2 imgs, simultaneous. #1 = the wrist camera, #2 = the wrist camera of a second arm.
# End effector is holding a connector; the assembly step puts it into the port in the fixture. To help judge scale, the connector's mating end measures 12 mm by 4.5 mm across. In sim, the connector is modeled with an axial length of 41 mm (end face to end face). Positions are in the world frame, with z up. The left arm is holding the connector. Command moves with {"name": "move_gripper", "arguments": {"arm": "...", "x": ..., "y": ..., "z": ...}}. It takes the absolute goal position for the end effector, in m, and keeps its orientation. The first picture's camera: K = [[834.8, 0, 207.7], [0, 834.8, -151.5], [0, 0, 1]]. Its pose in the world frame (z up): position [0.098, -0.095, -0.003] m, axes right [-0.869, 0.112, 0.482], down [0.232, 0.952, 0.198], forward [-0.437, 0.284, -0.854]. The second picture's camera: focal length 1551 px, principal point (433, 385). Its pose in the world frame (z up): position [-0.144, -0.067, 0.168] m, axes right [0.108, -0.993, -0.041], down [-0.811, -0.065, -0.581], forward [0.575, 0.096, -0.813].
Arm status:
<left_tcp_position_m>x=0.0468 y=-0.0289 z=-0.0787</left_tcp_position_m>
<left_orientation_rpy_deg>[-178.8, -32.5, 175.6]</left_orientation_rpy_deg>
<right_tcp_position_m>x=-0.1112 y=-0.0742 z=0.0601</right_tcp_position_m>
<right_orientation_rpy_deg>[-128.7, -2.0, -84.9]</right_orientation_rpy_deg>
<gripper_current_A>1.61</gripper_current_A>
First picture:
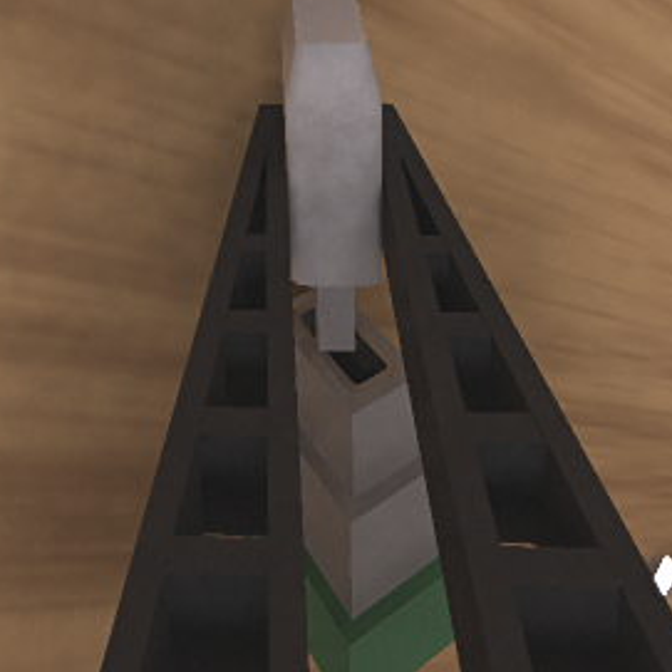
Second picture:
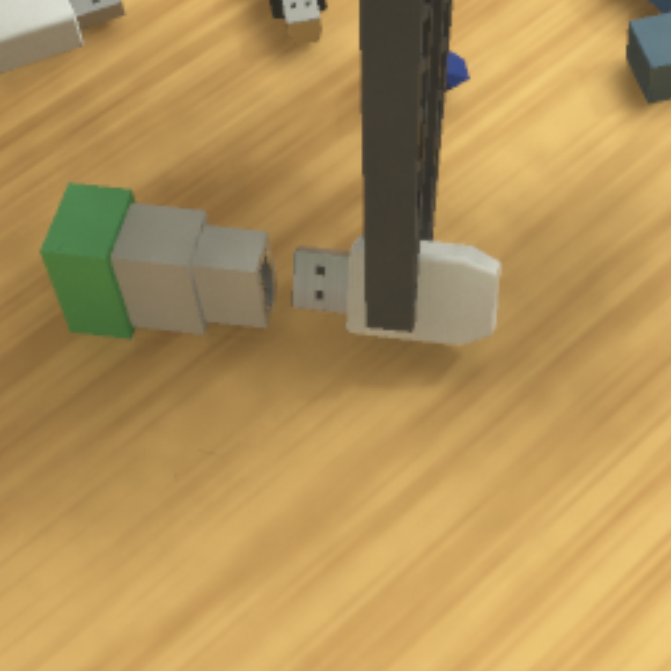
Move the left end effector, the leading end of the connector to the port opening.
{"name": "move_gripper", "arguments": {"arm": "left", "x": 0.0456, "y": -0.0233, "z": -0.0791}}
